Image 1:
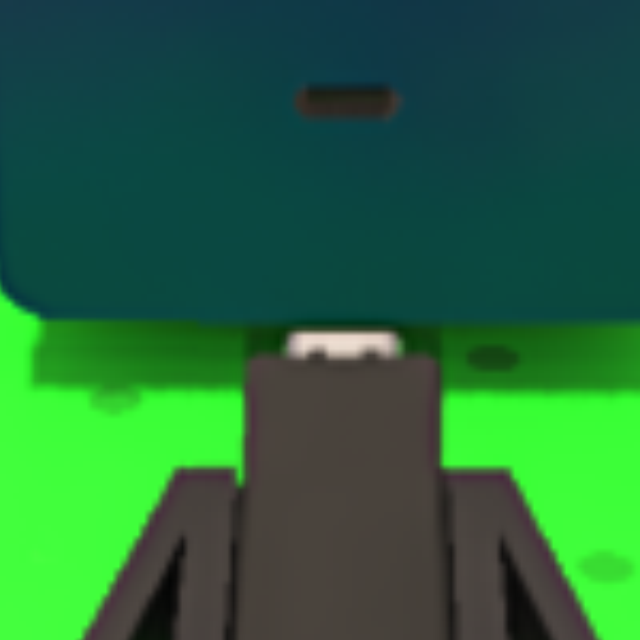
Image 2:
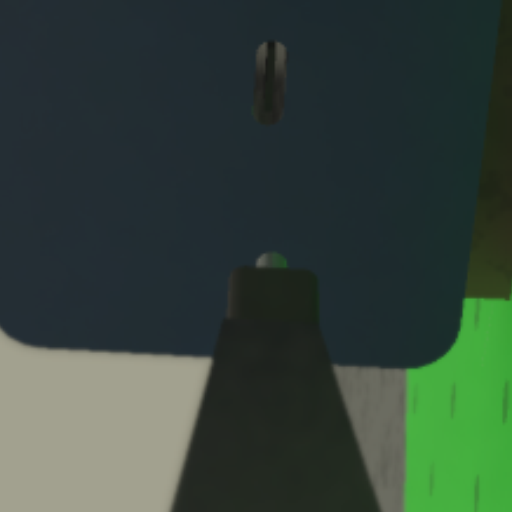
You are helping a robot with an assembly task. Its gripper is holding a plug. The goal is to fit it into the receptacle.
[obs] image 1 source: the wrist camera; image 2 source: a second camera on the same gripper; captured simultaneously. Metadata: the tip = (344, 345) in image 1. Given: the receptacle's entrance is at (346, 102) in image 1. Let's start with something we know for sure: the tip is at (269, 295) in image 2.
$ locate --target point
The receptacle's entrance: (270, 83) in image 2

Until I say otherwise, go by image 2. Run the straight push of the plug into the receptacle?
Yes. It's lined up and straight, so slide it straight in.
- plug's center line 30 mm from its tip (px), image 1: (341, 580)
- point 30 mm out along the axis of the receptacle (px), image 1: (345, 274)
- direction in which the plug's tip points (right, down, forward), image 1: [0.03, -0.56, 0.83]
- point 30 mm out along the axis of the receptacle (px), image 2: (269, 233)
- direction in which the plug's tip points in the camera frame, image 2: [0.03, -0.56, 0.83]
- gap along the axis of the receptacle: 40.6 mm
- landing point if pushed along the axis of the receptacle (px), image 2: (270, 83)
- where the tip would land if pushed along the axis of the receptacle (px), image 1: (346, 102)

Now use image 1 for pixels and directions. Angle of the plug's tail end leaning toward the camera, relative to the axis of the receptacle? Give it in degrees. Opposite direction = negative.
0

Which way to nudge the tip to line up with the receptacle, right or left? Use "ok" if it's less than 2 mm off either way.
ok
